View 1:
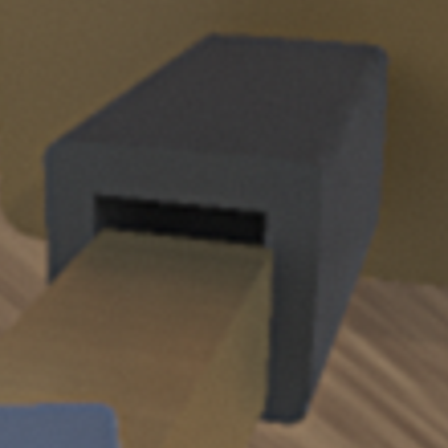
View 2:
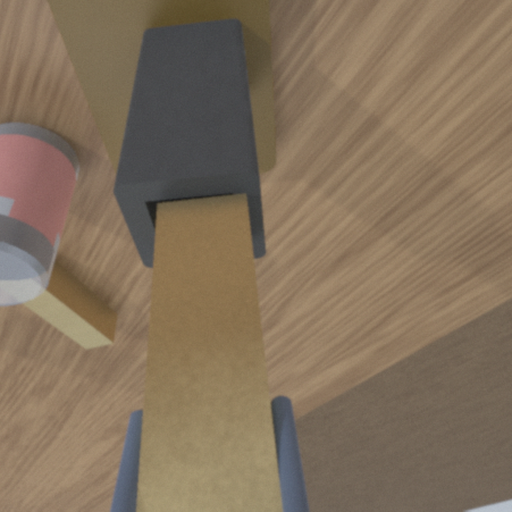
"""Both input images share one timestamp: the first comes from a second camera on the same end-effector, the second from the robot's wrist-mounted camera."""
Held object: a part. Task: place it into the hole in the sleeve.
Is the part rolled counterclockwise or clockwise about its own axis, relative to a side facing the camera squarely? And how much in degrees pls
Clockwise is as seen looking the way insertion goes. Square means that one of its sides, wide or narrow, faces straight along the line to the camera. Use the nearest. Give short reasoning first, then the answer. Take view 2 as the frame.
Across its leading end, its midline runs from (168, 228) to (247, 220)
Square to the camera, that would run from (168, 226) to (247, 223)
So it's rolled about 7° counterclockwise
Answer: Counterclockwise, 7°
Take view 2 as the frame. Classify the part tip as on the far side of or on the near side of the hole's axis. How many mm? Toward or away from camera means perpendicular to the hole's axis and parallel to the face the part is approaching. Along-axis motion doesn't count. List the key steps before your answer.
View 2: leading end at (207, 224), hole at (195, 225)
View 1: leading end at (186, 316), hole at (177, 285)
Let g be the gap along the axis, d the offset away from view 2's camera, and s the offset to the right in view 2
s ≈ 2.9 mm
In view 2 it looks -0.2 mm out along the axis: 0.78 g + 0.63 d - 0.01 s = -0.2
In view 1 it looks 3.1 mm across the axis (right is positive): -0.91 d + 0.41 s = 3.1
Solving: g = 1.5 mm, d = -2.1 mm
Answer: Near side, 2.1 mm
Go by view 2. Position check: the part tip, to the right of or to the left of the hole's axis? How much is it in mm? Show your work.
Leading end at (207, 224), hole at (195, 225)
Gap along the axis ≈ 1.5 mm
Pushed straight in, it lands at (207, 219)
Its miss has a component of 11.8 px right
Scale that way ≈ 4.04 px/mm
Offset = 11.8 / 4.04 = 2.9 mm
Answer: Right, 2.9 mm
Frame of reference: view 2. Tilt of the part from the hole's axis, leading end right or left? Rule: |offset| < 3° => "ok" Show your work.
Leading end at (207, 224)
50 mm back along its center line: (215, 458)
If it were straight, that would be at (209, 458)
The difference has a component of 6.3 px right
At about 5.98 px/mm, that's 6.3 / 5.98 = 1.1 mm
Its rear end leans asin(1.1 / 50) = 1° that way, so its leading end points left
Answer: ok
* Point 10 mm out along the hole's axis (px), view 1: (152, 319)
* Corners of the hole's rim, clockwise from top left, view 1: (93, 193), (266, 211), (258, 375), (96, 351)
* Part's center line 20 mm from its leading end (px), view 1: (133, 397)
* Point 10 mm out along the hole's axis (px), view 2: (195, 258)
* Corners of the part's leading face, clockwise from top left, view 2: (160, 203), (243, 193), (249, 243), (176, 251)
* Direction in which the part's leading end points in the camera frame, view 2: [-0.06, -0.70, 0.71]
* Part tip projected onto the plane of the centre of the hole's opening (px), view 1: (190, 311)
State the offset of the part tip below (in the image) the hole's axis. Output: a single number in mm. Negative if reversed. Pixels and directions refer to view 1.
3.1
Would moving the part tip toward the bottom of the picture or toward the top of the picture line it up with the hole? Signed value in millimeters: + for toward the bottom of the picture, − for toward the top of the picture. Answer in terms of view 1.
-3.1
